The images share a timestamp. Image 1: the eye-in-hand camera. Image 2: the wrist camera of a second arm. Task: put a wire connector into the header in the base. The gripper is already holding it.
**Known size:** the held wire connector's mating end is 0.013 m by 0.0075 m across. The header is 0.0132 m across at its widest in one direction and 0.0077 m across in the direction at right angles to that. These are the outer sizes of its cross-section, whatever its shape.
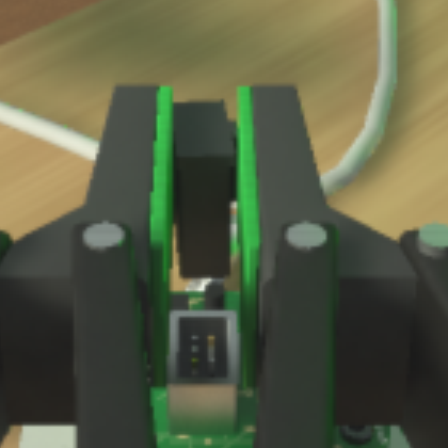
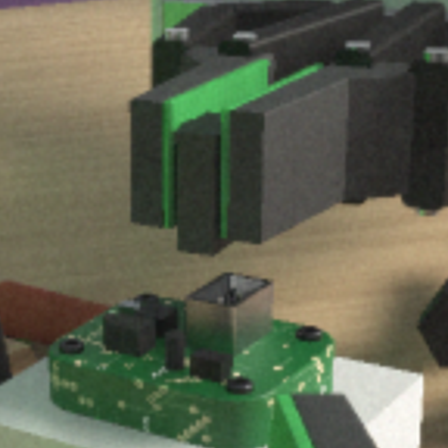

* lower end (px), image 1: (201, 252)
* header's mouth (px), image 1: (202, 346)
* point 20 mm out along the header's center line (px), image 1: (202, 238)
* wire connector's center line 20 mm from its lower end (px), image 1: (201, 139)
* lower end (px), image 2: (210, 243)
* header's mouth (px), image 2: (229, 289)
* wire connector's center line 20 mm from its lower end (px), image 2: (210, 134)
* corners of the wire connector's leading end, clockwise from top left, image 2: (175, 251), (205, 230), (243, 235), (215, 257)
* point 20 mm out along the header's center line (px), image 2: (230, 186)
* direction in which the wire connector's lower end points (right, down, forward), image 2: [0.07, 0.92, 0.38]
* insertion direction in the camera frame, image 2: [0.07, 0.92, 0.38]
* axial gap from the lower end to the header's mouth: 11.5 mm
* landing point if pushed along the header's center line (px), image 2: (209, 302)
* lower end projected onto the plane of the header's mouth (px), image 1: (201, 311)

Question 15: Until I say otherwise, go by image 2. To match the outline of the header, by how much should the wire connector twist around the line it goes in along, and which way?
Clockwise, 5°.

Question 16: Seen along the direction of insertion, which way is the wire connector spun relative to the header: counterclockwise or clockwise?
It's spun counterclockwise.

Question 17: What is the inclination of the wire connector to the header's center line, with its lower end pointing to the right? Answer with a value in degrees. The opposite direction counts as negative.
0

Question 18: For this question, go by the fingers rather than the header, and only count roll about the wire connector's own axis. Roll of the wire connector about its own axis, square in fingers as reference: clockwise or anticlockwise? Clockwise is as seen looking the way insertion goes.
anticlockwise

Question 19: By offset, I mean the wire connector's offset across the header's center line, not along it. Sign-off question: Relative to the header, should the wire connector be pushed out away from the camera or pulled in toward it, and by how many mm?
Out away from the camera, 6.9 mm

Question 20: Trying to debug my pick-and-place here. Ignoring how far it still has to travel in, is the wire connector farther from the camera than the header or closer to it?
Closer
